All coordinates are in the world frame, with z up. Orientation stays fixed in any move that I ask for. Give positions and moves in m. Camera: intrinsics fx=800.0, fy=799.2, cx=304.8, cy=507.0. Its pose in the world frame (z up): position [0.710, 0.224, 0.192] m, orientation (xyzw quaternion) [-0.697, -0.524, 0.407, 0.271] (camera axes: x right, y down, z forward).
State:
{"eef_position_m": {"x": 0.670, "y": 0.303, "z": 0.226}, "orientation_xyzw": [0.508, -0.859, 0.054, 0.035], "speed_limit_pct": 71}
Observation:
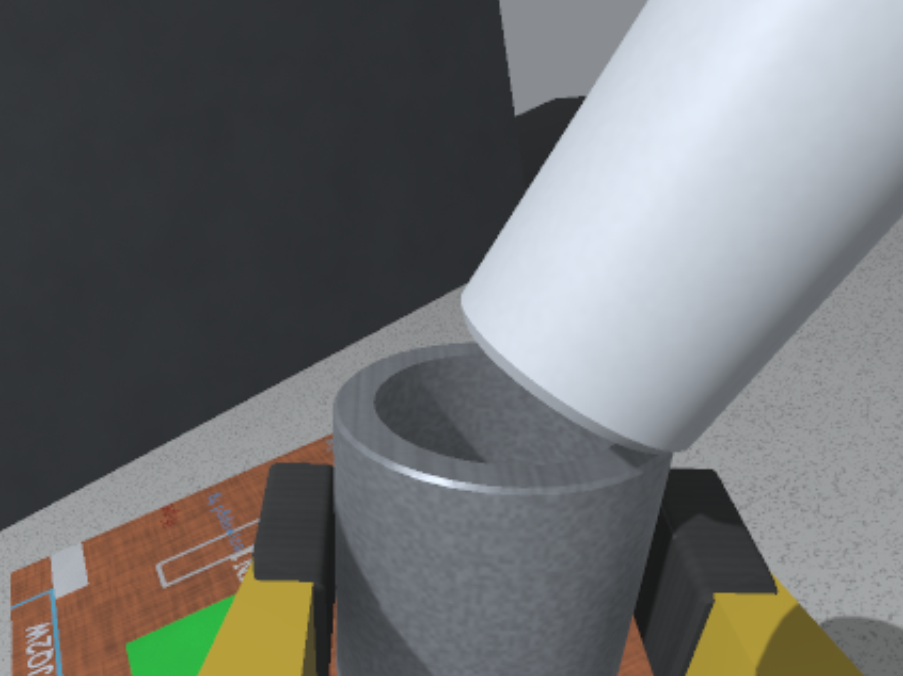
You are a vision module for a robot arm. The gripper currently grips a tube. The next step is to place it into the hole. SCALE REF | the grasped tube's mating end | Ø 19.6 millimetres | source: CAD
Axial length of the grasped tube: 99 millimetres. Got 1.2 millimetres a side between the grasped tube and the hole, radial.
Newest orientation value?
[0.508, -0.859, 0.054, 0.035]

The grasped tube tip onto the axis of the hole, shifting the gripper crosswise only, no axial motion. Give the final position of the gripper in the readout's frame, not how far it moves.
{"x": 0.661, "y": 0.302, "z": 0.227}

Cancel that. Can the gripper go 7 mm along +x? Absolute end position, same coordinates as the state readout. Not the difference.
{"x": 0.677, "y": 0.303, "z": 0.226}
